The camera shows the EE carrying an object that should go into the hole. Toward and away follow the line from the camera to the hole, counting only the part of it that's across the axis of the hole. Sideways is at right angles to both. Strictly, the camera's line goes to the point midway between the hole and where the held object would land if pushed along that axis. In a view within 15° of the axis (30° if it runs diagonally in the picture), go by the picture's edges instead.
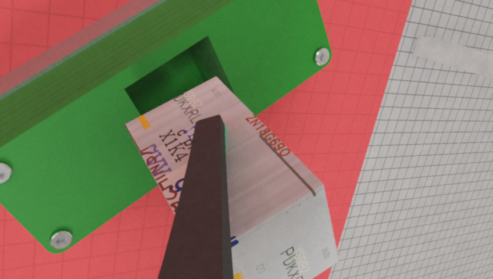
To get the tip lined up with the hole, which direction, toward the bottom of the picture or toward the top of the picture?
up

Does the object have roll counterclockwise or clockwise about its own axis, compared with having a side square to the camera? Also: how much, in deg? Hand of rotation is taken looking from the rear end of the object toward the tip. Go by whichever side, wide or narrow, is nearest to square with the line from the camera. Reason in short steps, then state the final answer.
Across its tip, its midline runs from (145, 158) to (226, 114)
Square to the camera, that would run from (149, 163) to (224, 108)
So it's rolled about 9° clockwise
=> clockwise, 9°

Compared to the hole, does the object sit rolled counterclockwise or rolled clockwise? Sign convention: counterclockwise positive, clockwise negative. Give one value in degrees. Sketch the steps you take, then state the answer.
Across its tip, its midline runs from (145, 158) to (226, 114)
Matched to the hole, that would run from (146, 160) to (225, 112)
So it's rolled about 3° clockwise
=> -3

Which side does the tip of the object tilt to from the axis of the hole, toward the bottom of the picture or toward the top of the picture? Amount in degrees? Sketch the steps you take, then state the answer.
Tip at (186, 135)
50 mm back along its center line: (273, 253)
If it were straight, that would be at (285, 223)
The difference has a component of 31.1 px toward the bottom of the picture
At about 4.68 px/mm, that's 31.1 / 4.68 = 6.6 mm
Its rear end leans asin(6.6 / 50) = 8° that way, so its tip points toward the top of the picture
=> up, 8°

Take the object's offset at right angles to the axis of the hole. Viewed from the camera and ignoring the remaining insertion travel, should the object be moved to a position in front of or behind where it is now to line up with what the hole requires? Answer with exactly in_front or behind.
behind

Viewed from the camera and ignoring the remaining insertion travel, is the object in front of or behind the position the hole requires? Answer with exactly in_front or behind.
in_front
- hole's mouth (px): (188, 100)
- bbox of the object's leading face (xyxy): [126, 78, 237, 188]
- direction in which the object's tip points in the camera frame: [-0.47, -0.52, 0.72]
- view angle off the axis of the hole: 31°
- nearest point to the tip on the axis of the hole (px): (212, 119)
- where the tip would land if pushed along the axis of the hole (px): (164, 115)
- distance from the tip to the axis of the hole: 9.1 mm
